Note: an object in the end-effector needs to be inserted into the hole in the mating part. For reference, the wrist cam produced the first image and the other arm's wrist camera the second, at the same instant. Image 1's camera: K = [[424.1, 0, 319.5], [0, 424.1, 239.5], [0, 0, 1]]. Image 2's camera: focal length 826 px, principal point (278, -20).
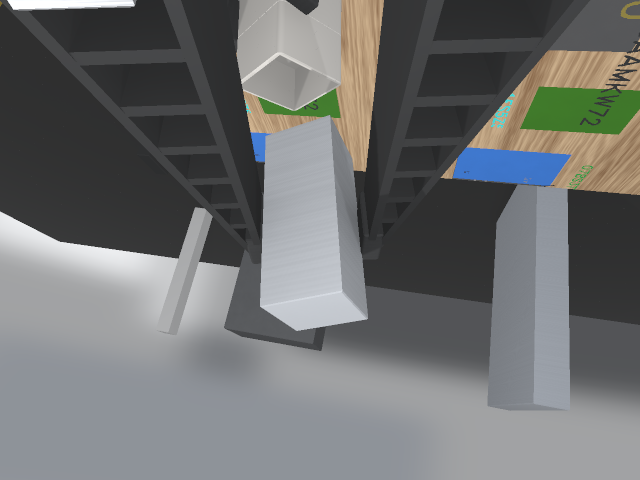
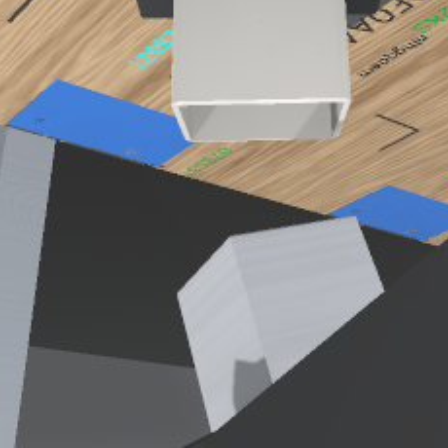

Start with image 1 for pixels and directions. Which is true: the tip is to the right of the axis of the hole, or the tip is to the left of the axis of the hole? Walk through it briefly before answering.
Tip at (310, 147), hole at (287, 85)
Gap along the axis ≈ 22.0 mm
Pushed straight in, it lands at (311, 96)
Its miss has a component of 23.8 px to the right
Scale that way ≈ 2.51 px/mm
Offset = 23.8 / 2.51 = 9.5 mm
Answer: right

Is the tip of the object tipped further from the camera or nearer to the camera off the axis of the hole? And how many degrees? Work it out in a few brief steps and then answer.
If it were straight, the object would be seen about 67° from end-on
It's seen about 48° from end-on
Its back end leans 67 - 48 = 19° nearer to the camera, so its tip points further from the camera
Answer: 19° further

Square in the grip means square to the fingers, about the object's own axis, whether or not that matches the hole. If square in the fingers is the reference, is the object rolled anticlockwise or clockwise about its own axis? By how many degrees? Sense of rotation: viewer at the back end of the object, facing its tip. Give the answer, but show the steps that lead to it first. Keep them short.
Across its tip, its midline runs from (281, 156) to (341, 137)
Square in the fingers, that would run from (277, 148) to (343, 145)
So it's rolled about 21° anticlockwise
Answer: 21° anticlockwise

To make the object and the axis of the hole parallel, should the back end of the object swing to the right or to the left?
left

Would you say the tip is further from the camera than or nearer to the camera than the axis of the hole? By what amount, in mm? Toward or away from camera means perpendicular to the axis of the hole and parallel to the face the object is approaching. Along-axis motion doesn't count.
7.3 mm further

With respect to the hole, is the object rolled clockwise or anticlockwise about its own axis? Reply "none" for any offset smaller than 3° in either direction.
clockwise

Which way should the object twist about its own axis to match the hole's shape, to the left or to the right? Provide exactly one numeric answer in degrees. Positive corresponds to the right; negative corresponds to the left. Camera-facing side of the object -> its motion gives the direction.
-27

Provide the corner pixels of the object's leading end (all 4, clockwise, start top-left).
(265, 135), (330, 114), (352, 158), (294, 174)

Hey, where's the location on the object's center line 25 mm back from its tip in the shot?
(312, 198)

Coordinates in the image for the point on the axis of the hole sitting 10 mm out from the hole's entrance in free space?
(287, 109)

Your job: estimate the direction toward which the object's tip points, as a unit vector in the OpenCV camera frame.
[-0.04, -0.87, 0.50]

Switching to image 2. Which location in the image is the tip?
(264, 253)

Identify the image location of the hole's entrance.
(261, 123)

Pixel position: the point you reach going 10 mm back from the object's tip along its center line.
(281, 306)

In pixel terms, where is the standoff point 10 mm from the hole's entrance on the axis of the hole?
(262, 178)

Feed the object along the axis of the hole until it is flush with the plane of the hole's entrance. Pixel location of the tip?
(262, 137)

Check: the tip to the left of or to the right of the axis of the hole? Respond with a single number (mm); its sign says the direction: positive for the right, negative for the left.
+0.1
